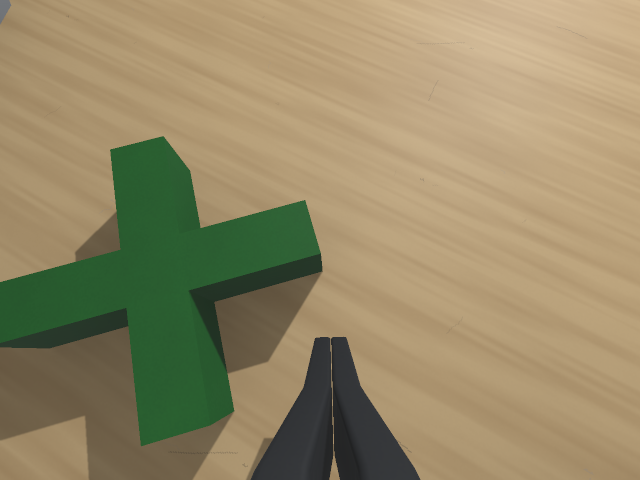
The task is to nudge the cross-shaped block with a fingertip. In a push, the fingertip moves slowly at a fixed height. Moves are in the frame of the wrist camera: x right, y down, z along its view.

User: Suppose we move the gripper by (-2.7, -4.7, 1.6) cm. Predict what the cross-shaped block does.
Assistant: It slides, and turns counterclockwise by about 30° (seen from above).

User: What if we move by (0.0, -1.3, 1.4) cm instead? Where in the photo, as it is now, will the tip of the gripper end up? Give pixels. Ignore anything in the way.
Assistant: (330, 314)

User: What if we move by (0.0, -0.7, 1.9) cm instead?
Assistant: (329, 327)
